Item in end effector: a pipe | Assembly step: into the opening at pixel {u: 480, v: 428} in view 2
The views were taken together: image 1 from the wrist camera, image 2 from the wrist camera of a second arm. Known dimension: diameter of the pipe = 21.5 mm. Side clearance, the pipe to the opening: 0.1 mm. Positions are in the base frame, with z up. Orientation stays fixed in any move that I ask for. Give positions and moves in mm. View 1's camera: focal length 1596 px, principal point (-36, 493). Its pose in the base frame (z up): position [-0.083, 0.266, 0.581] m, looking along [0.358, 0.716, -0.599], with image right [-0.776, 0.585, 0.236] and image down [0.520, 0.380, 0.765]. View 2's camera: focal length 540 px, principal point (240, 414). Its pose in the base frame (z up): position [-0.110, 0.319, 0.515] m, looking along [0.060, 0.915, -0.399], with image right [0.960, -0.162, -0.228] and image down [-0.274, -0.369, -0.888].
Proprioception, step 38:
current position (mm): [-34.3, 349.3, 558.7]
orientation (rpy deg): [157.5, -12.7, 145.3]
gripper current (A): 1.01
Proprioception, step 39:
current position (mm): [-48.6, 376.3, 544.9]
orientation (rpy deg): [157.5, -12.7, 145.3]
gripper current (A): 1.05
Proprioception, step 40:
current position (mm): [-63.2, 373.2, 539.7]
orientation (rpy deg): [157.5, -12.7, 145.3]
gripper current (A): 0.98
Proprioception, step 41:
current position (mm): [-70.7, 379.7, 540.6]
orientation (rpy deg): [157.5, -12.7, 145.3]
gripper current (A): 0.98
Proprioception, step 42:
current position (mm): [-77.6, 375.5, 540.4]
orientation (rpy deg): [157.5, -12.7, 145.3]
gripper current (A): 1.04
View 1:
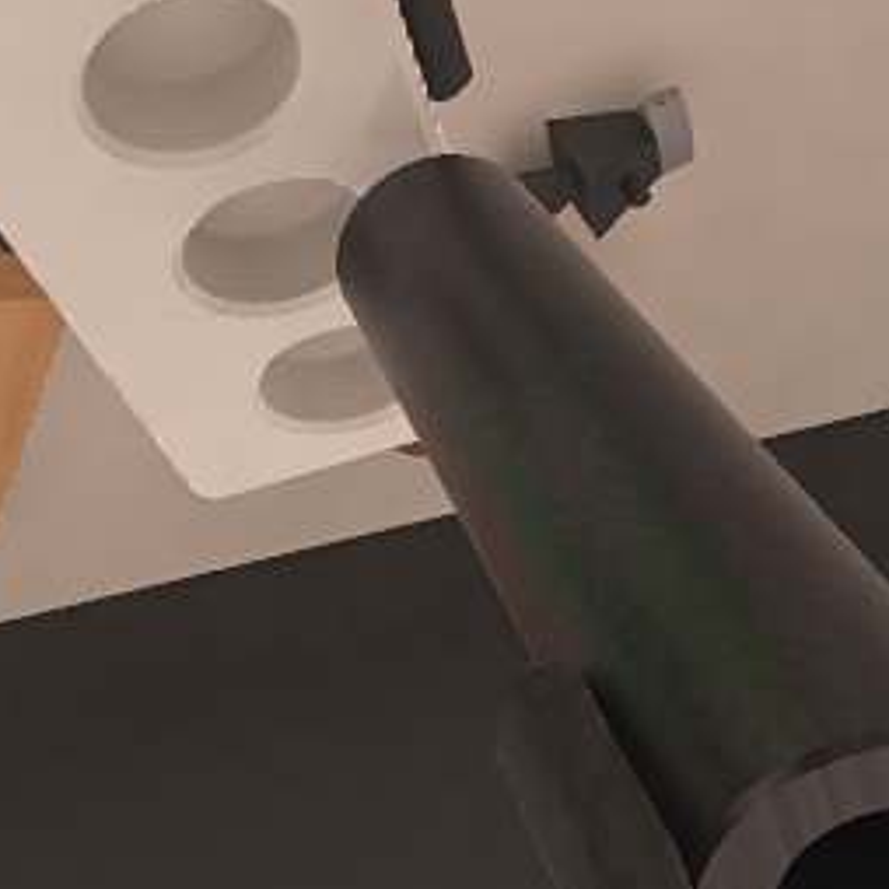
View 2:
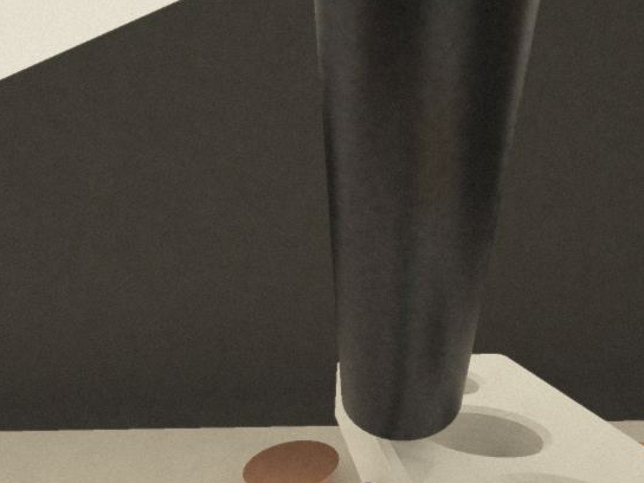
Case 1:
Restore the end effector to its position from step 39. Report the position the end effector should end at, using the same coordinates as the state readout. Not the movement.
[-48.6, 376.3, 544.9]
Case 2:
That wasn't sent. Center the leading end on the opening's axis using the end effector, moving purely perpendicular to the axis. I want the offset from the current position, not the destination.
[15.9, -1.9, -3.4]
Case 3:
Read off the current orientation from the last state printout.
[157.5, -12.7, 145.3]
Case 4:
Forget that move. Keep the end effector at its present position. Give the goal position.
[-77.6, 375.5, 540.4]
